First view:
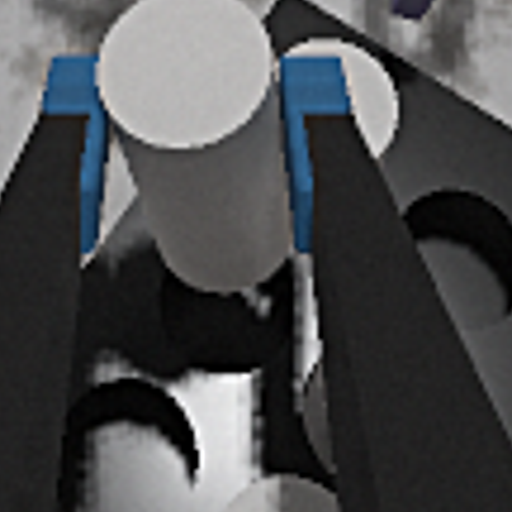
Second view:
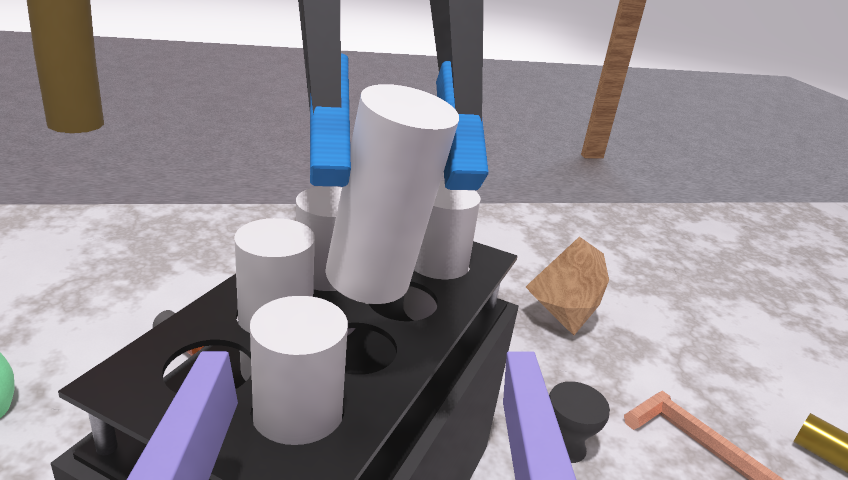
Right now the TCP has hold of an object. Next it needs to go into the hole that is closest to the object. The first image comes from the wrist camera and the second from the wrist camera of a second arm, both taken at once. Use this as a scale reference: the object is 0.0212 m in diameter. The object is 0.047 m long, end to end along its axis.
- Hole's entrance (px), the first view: [227, 300]
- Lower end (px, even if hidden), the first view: [225, 221]
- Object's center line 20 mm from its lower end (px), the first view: [210, 162]
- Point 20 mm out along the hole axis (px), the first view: [229, 265]
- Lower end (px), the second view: [367, 278]
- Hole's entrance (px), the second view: [357, 347]
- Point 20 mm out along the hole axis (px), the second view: [361, 287]
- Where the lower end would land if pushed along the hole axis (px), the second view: [360, 358]
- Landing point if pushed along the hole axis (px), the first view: [223, 269]
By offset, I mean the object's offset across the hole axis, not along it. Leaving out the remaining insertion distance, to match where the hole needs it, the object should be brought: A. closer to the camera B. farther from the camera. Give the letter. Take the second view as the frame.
B
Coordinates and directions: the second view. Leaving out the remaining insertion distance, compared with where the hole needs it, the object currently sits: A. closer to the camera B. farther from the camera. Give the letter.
A
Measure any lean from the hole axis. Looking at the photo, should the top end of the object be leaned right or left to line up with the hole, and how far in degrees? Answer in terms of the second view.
Left, 7.6°
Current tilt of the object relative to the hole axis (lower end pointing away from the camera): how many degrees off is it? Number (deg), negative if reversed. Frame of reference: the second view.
4.6
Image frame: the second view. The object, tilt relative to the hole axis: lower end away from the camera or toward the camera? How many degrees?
Away, 4.6°
